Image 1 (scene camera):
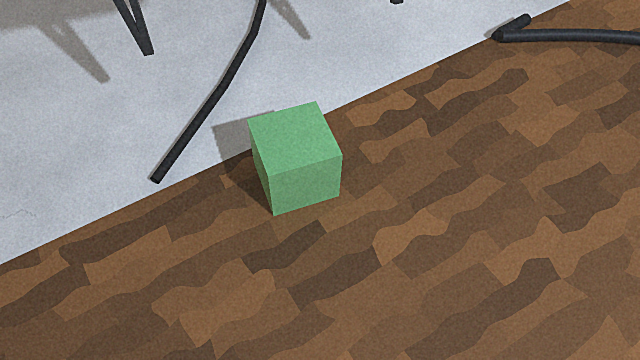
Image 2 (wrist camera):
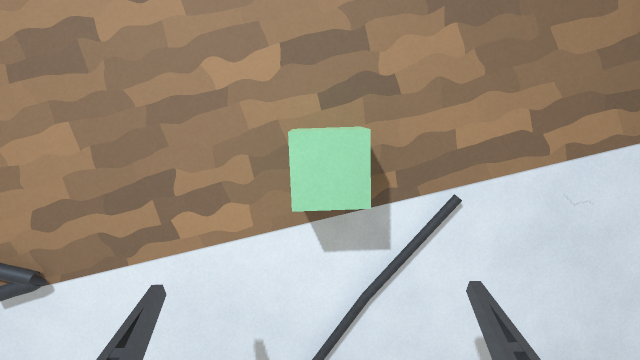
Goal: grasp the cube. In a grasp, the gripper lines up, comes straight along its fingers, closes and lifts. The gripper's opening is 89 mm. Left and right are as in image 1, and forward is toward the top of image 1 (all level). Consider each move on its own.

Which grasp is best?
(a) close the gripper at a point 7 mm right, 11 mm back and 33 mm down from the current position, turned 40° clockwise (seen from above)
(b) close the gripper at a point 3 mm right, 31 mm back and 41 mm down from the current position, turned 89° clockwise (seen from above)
(b)

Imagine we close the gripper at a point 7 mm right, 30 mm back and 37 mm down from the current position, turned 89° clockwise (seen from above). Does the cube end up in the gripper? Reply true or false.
true

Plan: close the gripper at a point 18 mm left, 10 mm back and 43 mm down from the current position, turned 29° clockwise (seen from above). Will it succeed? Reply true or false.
false

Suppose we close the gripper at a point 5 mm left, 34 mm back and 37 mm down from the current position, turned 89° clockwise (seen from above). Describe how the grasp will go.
It's held firmly, and lifts cleanly.

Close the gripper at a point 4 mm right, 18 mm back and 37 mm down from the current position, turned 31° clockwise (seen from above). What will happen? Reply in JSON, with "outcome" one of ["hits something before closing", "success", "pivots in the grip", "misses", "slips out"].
{"outcome": "slips out"}
